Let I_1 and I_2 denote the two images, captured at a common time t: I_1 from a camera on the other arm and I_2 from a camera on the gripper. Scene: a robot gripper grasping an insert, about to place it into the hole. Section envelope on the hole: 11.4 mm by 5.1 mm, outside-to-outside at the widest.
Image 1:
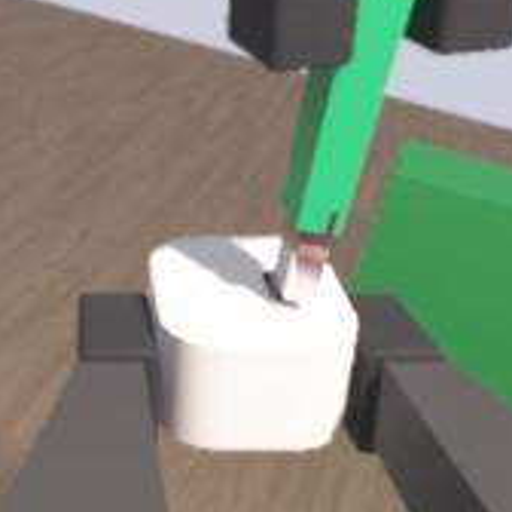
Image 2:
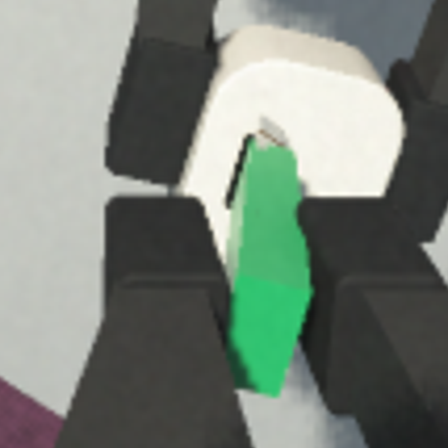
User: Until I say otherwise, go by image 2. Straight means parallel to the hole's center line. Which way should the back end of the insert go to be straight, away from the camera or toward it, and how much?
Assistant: Away from the camera, 4 degrees.

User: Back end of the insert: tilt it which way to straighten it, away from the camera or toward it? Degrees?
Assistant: Away from the camera, 4°

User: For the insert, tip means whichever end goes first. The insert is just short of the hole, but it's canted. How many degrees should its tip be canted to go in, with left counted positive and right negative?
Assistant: +7°

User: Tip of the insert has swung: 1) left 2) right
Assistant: 2

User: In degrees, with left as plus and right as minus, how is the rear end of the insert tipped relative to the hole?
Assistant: +7°

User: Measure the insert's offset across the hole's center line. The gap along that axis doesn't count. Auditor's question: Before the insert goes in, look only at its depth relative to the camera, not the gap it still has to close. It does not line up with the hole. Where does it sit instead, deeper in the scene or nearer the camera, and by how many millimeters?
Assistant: Nearer the camera, 4 mm

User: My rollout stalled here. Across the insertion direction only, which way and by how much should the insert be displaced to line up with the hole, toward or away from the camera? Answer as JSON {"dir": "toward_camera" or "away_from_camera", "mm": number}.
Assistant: {"dir": "away_from_camera", "mm": 4}

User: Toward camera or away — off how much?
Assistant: 4 mm toward the camera.

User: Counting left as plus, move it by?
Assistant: 2 mm

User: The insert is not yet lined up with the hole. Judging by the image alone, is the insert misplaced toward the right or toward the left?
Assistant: Toward the right
